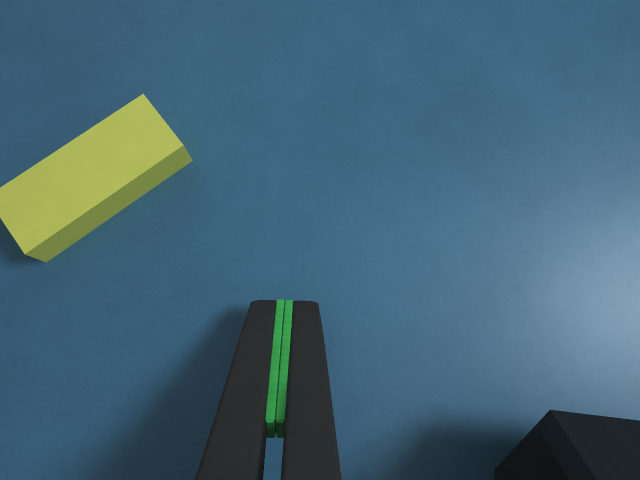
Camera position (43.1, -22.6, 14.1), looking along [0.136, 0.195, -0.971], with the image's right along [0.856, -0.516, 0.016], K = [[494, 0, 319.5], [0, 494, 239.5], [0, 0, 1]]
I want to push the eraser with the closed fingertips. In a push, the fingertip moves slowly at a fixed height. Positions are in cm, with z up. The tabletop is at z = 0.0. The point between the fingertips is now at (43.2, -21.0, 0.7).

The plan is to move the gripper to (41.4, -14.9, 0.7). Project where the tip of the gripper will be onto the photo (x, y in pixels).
(123, 159)

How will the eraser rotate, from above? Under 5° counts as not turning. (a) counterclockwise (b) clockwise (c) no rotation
a
